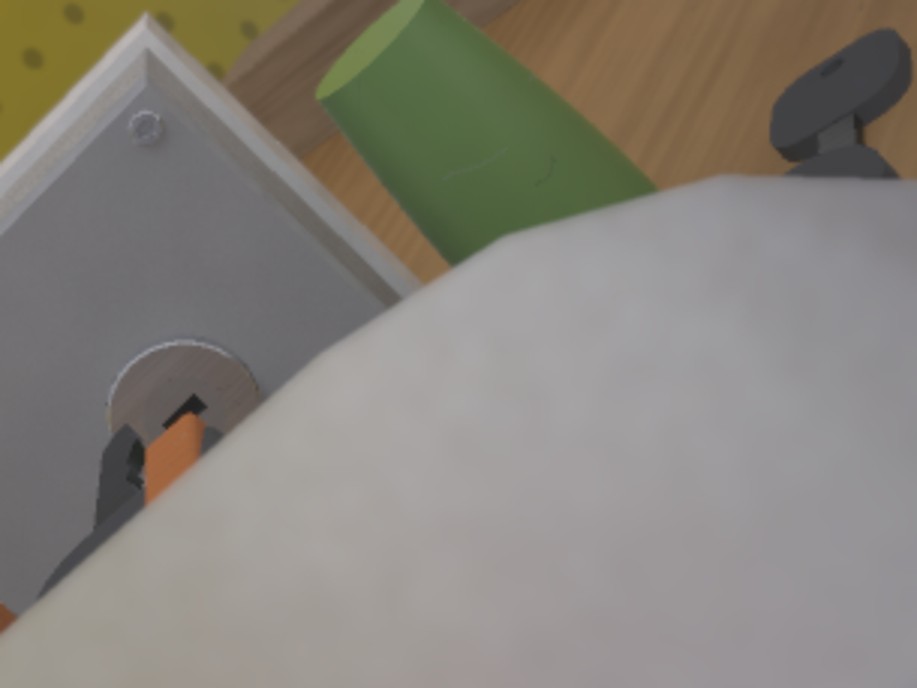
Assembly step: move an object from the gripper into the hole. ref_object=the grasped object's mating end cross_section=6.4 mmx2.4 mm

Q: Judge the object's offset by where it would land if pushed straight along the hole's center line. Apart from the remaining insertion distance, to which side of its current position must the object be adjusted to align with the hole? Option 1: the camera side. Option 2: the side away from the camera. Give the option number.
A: 2
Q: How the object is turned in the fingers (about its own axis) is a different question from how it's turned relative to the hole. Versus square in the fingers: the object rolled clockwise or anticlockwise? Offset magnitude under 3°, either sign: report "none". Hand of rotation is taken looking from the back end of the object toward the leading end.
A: none
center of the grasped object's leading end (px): (127, 434)
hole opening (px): (184, 415)
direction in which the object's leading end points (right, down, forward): [0.02, -0.25, 0.97]
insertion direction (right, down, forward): [0.01, -0.25, 0.97]
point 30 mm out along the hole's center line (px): (189, 496)
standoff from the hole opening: 28 mm
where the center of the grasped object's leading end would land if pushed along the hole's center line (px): (130, 366)
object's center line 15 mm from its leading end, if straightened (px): (125, 479)
